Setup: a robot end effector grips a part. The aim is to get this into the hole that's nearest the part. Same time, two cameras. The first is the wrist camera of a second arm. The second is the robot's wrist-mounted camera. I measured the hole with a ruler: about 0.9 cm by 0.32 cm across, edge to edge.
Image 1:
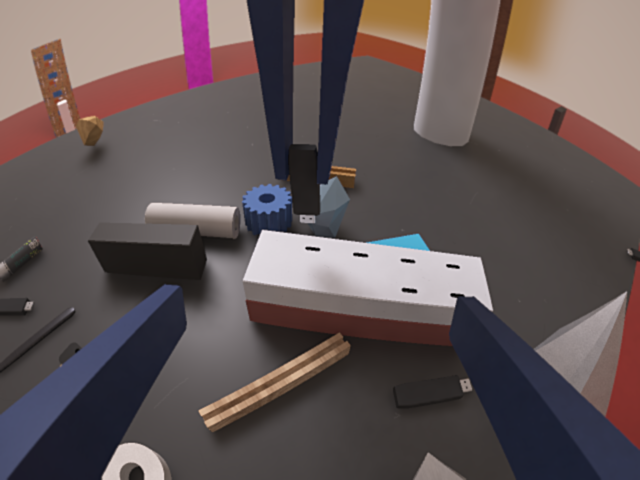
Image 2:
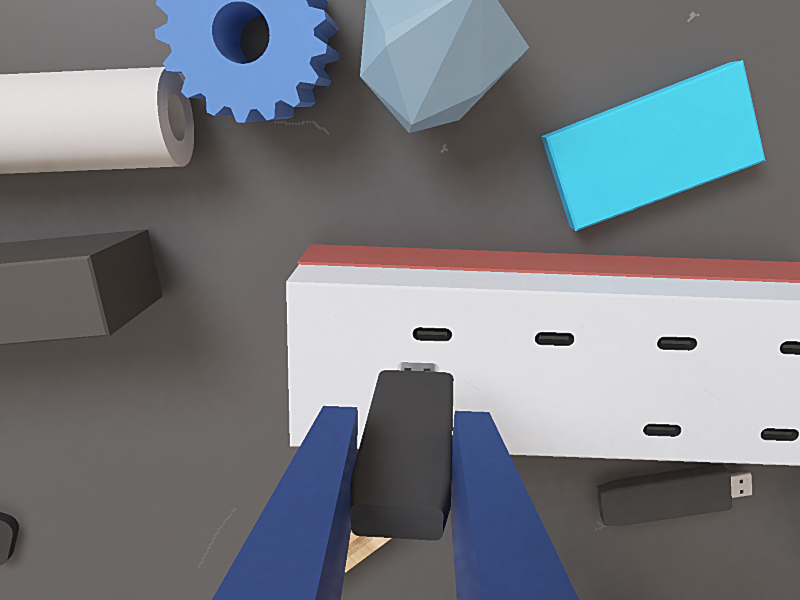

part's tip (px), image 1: (307, 221)
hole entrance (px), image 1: (312, 248)
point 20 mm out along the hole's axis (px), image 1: (313, 222)
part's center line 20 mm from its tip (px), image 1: (305, 192)
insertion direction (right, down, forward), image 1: [-0.04, 0.72, 0.69]
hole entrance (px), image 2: (432, 334)
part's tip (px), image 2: (418, 367)
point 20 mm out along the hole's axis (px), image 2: (434, 369)
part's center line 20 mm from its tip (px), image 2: (410, 420)
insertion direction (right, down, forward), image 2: [0.01, -0.30, 0.95]
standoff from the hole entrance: 19.9 mm
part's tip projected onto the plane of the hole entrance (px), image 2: (418, 333)
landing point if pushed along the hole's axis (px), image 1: (307, 248)
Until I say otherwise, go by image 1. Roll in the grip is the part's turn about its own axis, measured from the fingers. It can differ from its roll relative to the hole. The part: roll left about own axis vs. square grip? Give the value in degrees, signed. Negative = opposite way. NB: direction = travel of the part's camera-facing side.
-1.5
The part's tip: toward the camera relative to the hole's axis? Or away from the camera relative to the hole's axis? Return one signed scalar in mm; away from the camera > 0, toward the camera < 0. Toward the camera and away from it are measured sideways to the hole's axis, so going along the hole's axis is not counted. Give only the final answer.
0.6
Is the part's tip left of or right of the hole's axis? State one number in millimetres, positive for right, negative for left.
-3.1
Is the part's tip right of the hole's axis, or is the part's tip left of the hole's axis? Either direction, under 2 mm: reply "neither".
left
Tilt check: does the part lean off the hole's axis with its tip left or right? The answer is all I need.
right
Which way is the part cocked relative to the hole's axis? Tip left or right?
right
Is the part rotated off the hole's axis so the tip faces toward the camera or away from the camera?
away
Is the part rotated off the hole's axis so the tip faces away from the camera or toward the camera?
away
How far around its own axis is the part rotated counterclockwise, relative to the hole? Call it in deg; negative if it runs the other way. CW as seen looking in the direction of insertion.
1.4
